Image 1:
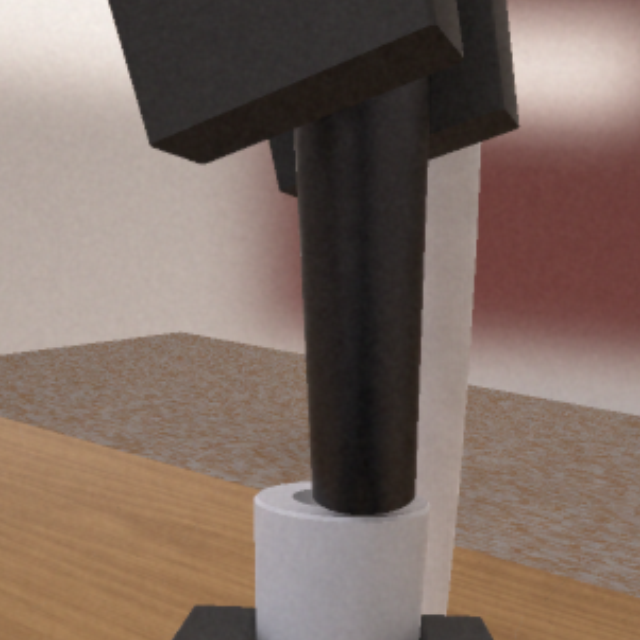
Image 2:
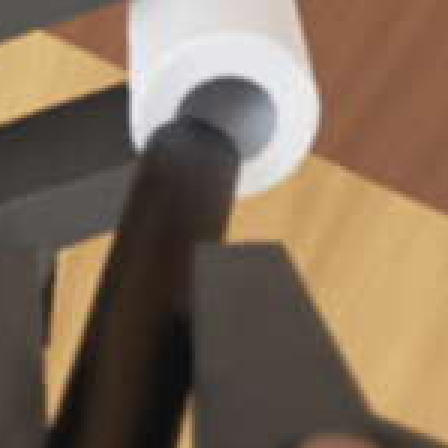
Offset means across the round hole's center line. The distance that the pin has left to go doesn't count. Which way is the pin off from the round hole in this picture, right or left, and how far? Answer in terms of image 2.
Left, 4 mm

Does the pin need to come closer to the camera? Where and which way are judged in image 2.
Yes.

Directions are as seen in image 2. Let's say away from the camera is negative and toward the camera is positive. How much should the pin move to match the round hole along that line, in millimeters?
+3 mm

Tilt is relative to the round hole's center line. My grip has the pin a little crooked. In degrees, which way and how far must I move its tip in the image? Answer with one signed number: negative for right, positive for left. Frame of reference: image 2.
12°

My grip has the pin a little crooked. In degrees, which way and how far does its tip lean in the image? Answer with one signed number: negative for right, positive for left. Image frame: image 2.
-12°
